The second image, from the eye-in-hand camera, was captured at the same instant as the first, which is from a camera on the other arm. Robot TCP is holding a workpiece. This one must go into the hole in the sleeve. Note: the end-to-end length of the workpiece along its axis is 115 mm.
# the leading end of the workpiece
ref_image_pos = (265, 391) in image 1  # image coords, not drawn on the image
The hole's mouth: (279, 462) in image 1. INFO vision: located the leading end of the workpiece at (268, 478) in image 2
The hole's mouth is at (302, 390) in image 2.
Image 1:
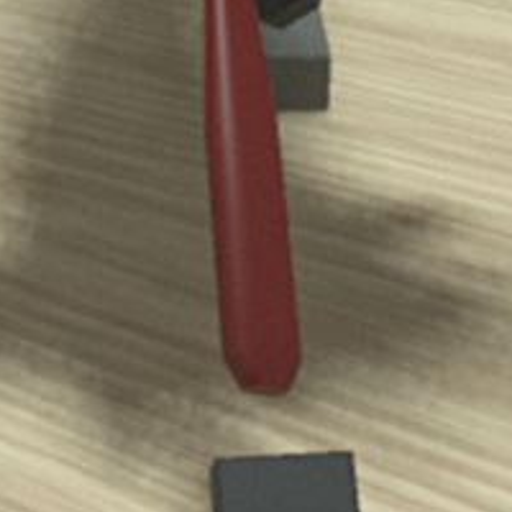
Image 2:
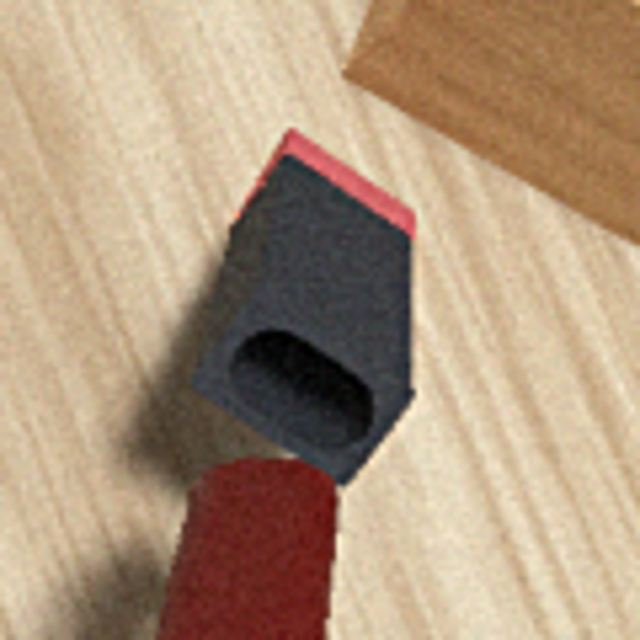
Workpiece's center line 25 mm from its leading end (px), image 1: (248, 206)
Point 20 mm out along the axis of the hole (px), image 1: (264, 301)
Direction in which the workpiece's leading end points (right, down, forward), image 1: [0.07, 0.92, -0.39]
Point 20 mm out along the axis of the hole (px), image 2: (290, 487)
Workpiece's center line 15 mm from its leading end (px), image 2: (254, 564)
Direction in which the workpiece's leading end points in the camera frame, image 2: [0.02, -0.27, 0.96]
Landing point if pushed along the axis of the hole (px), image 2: (275, 431)
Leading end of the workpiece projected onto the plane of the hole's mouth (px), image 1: (272, 469)
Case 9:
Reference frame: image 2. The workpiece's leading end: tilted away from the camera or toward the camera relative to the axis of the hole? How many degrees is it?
1 degree toward
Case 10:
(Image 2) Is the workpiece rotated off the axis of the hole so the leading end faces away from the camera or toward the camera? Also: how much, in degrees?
1 degree toward
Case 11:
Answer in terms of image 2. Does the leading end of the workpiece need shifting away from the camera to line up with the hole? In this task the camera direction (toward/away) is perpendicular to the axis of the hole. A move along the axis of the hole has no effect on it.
No
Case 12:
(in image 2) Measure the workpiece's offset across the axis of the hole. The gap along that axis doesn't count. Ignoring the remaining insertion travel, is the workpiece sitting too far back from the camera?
Yes.
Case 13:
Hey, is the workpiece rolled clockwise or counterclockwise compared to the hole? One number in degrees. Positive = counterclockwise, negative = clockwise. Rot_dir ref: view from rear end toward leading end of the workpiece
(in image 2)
36
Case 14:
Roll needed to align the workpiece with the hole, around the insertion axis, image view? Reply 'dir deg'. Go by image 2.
cw 36
